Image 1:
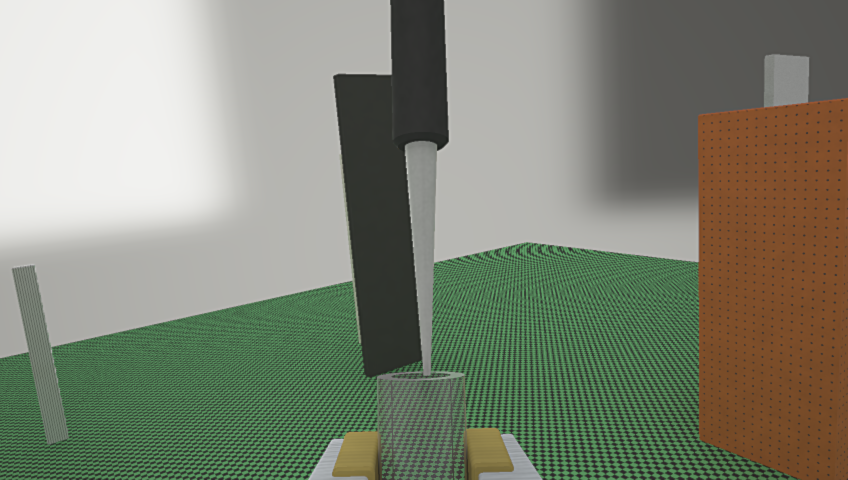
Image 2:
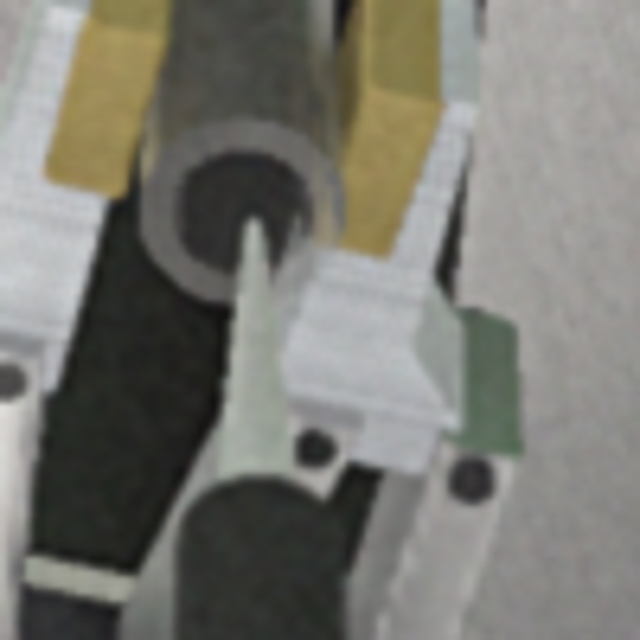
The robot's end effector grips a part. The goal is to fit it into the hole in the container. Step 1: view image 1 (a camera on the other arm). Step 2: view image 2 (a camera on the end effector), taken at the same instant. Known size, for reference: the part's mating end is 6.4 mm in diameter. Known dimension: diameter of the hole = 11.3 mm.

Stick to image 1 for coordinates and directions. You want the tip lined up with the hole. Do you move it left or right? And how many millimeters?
1.2 mm left
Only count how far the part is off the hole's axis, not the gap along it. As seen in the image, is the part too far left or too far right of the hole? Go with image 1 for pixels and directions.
Too far right
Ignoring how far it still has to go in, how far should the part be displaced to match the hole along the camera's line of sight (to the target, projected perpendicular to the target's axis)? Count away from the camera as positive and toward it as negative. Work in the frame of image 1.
+1.0 mm
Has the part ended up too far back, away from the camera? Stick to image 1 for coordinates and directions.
No
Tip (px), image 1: [427, 375]
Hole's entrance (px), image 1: [420, 375]
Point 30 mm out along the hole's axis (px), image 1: [416, 219]
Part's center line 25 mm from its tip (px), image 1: [423, 242]
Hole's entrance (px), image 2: [242, 213]
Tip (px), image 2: [254, 228]
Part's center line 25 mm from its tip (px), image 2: [256, 387]
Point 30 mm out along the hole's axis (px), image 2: [244, 407]
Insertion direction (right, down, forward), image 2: [0.00, -0.55, 0.84]
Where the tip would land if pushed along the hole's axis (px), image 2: [254, 227]
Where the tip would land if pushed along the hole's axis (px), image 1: [427, 375]
